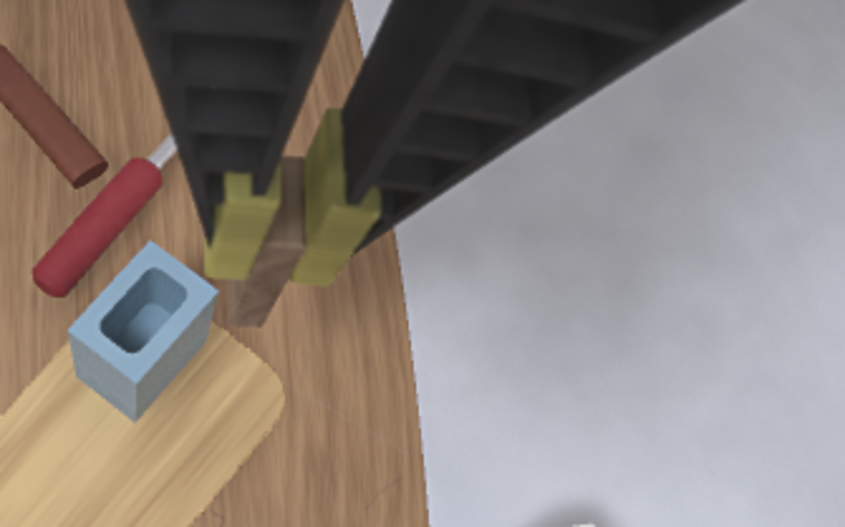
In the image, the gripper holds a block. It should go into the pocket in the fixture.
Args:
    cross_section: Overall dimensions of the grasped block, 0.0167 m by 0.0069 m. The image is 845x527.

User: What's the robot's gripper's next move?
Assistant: Tilt the block's top 3 deg to the far side, pivoting on its tip. Turn it 38 deg clockwise, as seen from its top. Move the block 20.7 mm left and 3.8 mm to the far side. Then guide it straight in.

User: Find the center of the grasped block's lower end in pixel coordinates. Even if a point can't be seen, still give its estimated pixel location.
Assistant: [245, 288]

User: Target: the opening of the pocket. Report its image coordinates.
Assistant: [143, 309]

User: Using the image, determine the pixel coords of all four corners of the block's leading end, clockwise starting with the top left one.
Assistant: [230, 251], [259, 253], [259, 325], [230, 324]

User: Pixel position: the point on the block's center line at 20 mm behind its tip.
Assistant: [260, 252]

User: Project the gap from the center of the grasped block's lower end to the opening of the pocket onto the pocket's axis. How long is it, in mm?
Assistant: 31.8 mm

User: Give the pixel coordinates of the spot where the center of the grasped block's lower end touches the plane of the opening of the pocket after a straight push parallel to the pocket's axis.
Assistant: [228, 340]
